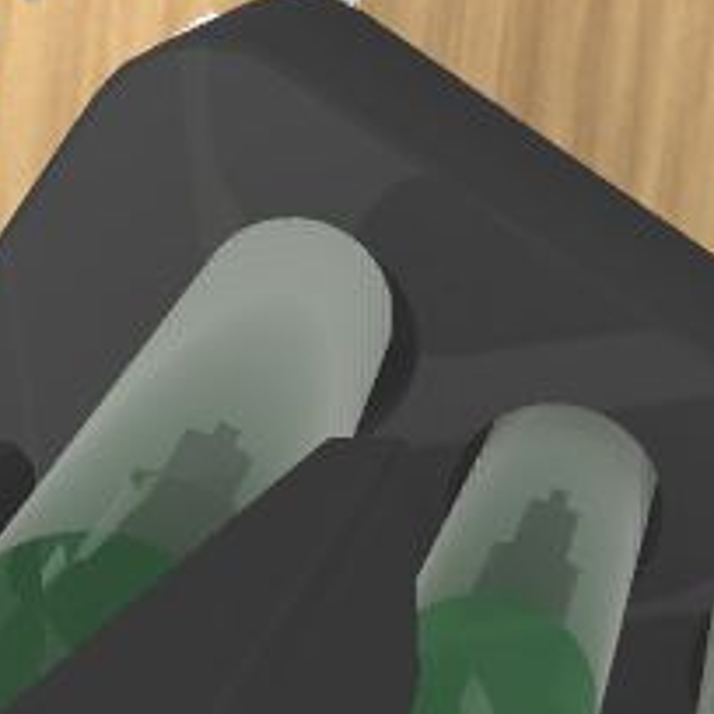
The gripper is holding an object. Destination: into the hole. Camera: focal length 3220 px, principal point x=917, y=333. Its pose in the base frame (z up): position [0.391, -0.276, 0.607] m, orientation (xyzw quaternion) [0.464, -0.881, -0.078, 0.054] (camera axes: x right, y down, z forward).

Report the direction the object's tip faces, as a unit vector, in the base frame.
[0.04, 0.05, -1.00]

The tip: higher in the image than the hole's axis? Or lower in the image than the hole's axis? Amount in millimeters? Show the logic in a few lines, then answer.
Tip at x=295, y=311, hole at x=308, y=343
Gap along the axis ≈ 9.2 mm
Pushed straight in, it lands at x=319, y=285
Its miss has a component of 58.2 px up in the image
Scale that way ≈ 15.64 px/mm
Offset = 58.2 / 15.64 = 3.7 mm
=> 3.7 mm higher

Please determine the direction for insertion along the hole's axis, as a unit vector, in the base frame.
[0.00, 0.00, -1.00]

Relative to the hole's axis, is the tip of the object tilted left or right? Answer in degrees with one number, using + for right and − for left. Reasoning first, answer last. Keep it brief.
Tip at x=295, y=311
50 mm back along its center line: x=180, y=518
If it were straight, that would be at x=107, y=513
The difference has a component of 72.0 px right
At about 22.44 px/mm, that's 72.0 / 22.44 = 3.2 mm
Its tail end leans asin(3.2 / 50) = 4° that way, so its tip points left
=> -4

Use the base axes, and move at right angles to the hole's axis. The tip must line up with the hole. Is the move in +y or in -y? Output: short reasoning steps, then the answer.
Move right ≈ -0.8 mm, along [-0.56, -0.83, 0.00]
Move down in the image ≈ 3.7 mm, along [-0.83, 0.56, 0.00]
y: -0.8 × -0.83 + 3.7 × 0.56 = 2.7 mm
=> +y

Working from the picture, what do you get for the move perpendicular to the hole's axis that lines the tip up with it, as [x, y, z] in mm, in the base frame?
[-2.6, 2.8, 0.0]

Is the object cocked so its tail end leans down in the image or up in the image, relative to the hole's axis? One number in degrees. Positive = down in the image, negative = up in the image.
0

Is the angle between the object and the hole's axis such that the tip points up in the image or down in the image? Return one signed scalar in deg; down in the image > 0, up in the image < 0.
0
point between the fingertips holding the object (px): x=185, y=556
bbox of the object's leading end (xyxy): [206, 225, 383, 396]
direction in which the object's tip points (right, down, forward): [-0.09, -0.19, 0.98]
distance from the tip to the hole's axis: 3.8 mm
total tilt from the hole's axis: 4°
